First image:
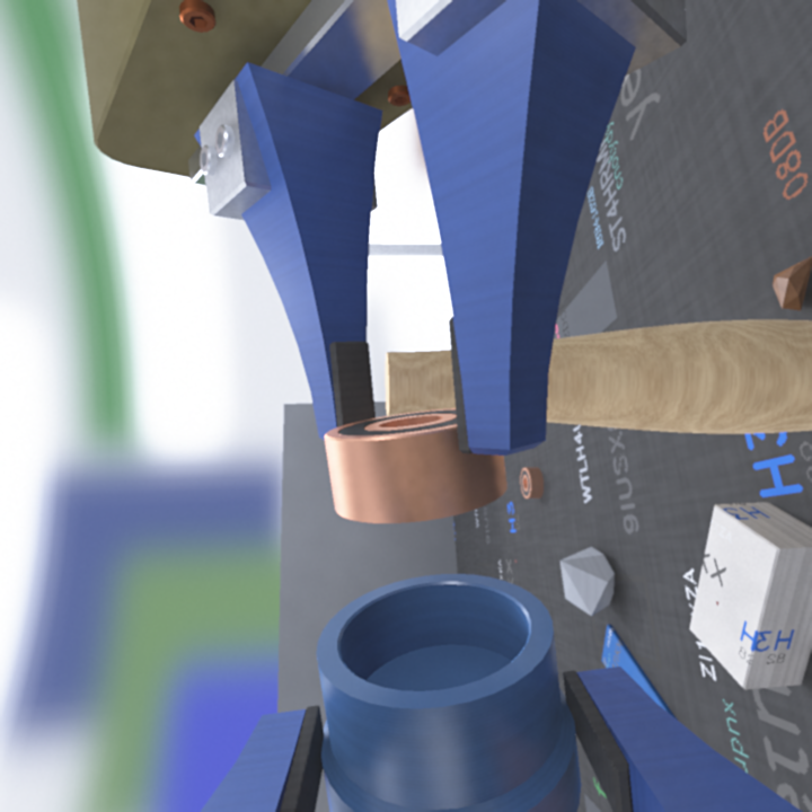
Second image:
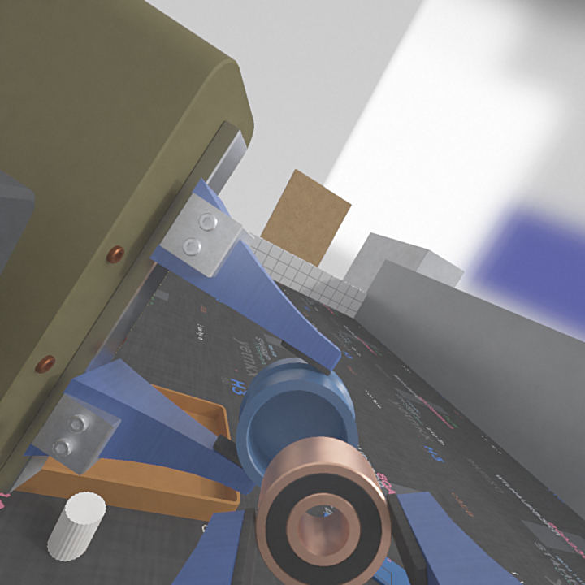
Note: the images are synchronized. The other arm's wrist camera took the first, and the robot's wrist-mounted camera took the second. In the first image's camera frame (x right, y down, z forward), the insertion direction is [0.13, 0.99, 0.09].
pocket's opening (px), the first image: [432, 625]
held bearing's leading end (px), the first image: [420, 493]
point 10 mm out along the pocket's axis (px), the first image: [424, 560]
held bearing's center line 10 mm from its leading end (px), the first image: [412, 430]
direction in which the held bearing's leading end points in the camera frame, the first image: [0.13, 0.99, 0.09]
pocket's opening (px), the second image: [296, 440]
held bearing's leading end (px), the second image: [319, 495]
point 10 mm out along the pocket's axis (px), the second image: [297, 458]
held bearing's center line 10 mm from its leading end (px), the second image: [322, 525]
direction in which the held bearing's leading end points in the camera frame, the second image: [0.01, -0.03, 1.00]
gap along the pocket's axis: 0.018 m
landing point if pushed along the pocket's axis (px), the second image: [315, 455]
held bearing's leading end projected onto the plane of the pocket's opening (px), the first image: [435, 603]
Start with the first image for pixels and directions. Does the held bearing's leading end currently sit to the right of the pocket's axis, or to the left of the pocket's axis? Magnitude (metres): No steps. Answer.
right, 0.001 m
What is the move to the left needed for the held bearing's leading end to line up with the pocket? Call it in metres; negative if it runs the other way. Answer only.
0.001
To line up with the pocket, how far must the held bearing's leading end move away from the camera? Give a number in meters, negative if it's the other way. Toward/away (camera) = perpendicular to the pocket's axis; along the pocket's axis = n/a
-0.007
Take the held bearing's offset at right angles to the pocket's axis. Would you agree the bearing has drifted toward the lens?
No
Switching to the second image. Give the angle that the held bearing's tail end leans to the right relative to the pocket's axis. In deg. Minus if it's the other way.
0
